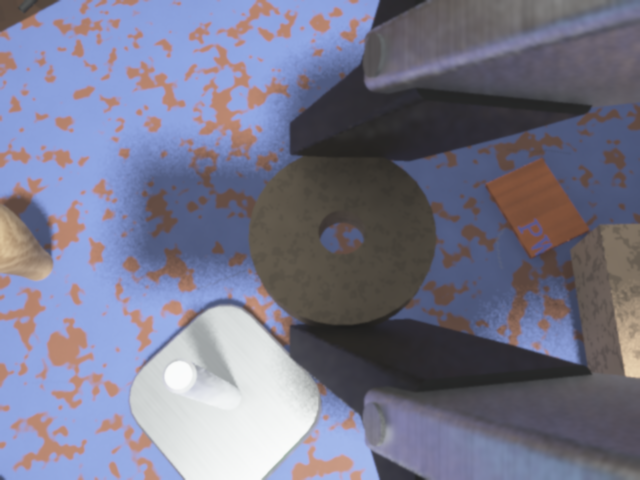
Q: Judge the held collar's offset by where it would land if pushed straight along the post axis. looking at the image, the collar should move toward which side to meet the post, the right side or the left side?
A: the left side
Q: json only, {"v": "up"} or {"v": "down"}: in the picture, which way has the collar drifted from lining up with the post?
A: {"v": "up"}
